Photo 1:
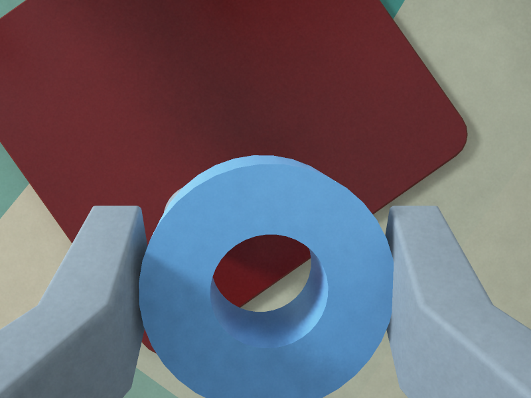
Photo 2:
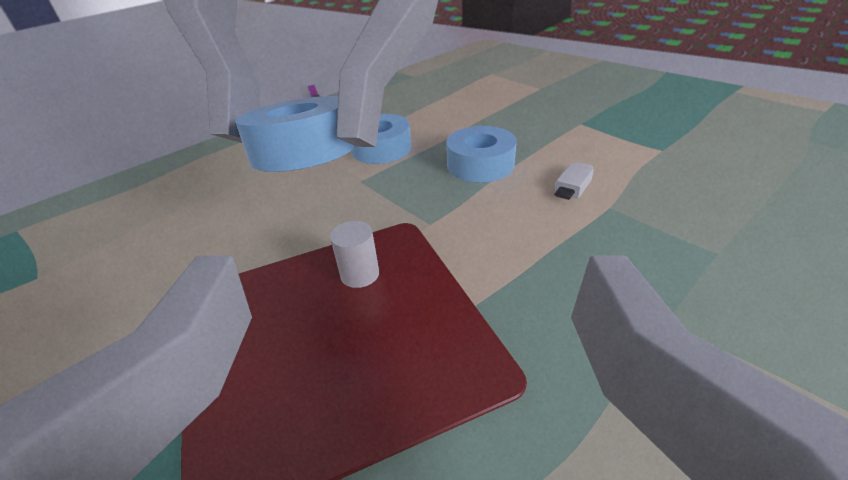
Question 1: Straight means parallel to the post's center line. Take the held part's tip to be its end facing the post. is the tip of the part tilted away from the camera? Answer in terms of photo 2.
no

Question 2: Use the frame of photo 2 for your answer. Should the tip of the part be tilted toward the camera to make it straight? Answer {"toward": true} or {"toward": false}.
{"toward": false}

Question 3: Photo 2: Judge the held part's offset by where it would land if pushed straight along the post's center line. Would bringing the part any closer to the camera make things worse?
No

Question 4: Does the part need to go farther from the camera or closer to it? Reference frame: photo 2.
Closer to the camera, by 13 mm.

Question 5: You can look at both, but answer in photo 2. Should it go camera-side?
Yes.

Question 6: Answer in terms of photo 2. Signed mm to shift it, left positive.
-10 mm

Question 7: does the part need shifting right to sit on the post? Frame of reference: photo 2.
yes
